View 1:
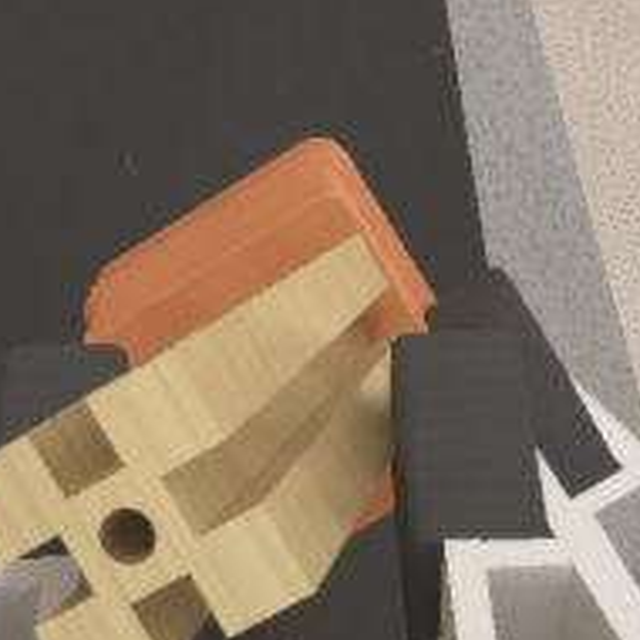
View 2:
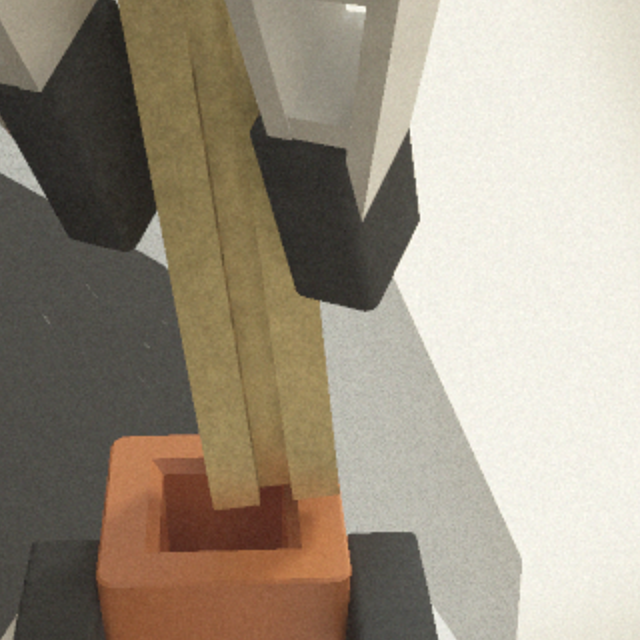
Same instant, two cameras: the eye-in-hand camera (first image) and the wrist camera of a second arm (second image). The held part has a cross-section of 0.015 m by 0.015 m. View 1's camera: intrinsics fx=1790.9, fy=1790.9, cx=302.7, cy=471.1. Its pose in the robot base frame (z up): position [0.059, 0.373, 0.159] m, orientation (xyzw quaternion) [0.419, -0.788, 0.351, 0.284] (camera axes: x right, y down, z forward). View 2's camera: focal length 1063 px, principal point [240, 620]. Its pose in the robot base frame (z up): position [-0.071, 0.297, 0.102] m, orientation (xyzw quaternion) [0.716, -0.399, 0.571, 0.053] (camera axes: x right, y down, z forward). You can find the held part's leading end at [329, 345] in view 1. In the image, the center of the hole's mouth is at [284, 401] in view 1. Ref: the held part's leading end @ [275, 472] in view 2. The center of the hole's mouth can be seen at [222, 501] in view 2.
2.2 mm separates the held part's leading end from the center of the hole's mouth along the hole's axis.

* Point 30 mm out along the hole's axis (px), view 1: [287, 493]
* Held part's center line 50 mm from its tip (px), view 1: [210, 458]
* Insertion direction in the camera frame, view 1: [-0.02, -0.28, 0.96]
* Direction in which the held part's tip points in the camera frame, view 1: [0.17, -0.21, 0.96]
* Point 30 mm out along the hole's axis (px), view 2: [213, 272]
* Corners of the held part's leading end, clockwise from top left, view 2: [217, 451], [332, 436], [340, 494], [214, 510]
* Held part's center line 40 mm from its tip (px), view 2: [225, 125]
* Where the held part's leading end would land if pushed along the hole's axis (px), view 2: [275, 486]
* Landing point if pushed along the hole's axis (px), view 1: [329, 340]
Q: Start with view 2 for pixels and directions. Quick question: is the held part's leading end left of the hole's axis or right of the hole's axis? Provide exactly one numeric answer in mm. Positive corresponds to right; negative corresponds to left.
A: 6.6
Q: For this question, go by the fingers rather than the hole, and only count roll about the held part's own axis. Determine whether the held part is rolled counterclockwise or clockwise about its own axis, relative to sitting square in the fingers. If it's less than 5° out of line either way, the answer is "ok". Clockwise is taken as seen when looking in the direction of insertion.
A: Counterclockwise
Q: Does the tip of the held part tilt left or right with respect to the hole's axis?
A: Right
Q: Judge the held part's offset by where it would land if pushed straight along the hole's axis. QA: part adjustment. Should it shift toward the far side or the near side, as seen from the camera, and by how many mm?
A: Near side, 2.8 mm
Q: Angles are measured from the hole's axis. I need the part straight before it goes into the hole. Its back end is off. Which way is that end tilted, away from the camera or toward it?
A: Away from the camera.
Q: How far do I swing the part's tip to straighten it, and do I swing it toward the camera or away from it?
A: 9°, away from the camera
